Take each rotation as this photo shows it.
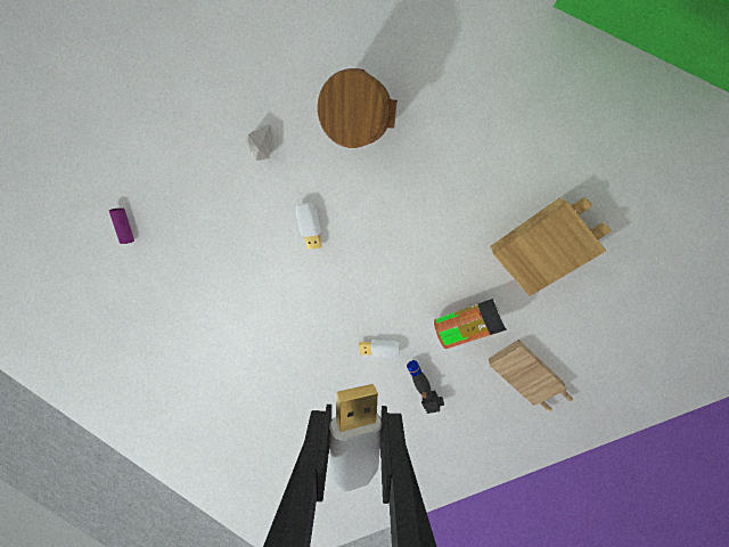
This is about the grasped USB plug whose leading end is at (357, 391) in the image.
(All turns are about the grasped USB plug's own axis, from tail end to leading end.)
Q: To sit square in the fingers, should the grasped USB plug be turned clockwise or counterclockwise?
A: Clockwise
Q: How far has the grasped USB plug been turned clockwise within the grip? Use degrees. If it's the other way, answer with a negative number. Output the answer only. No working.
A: -20
